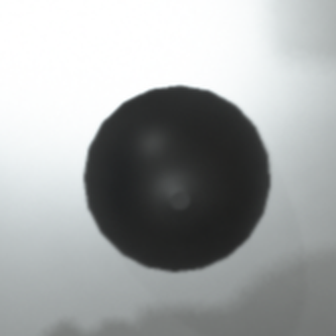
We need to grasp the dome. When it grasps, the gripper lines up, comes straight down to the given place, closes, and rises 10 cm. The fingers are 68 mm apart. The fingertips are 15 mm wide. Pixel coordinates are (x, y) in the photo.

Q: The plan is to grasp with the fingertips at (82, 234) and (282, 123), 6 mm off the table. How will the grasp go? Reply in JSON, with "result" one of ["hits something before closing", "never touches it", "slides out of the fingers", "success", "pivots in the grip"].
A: {"result": "success"}
